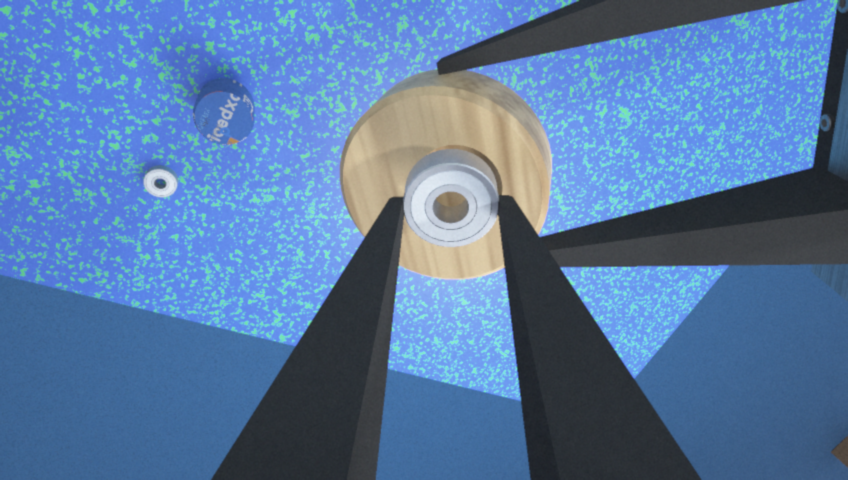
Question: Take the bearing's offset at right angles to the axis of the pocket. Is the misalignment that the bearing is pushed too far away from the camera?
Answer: No

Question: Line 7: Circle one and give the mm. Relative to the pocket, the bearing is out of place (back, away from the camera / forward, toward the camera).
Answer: Forward, toward the camera, 3 mm

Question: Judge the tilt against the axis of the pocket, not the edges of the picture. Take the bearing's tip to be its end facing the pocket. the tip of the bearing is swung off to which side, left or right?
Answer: left

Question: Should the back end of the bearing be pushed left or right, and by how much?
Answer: Left, 11°

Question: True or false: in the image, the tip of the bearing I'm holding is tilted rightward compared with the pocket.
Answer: False

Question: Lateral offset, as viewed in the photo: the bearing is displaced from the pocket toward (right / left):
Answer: Left
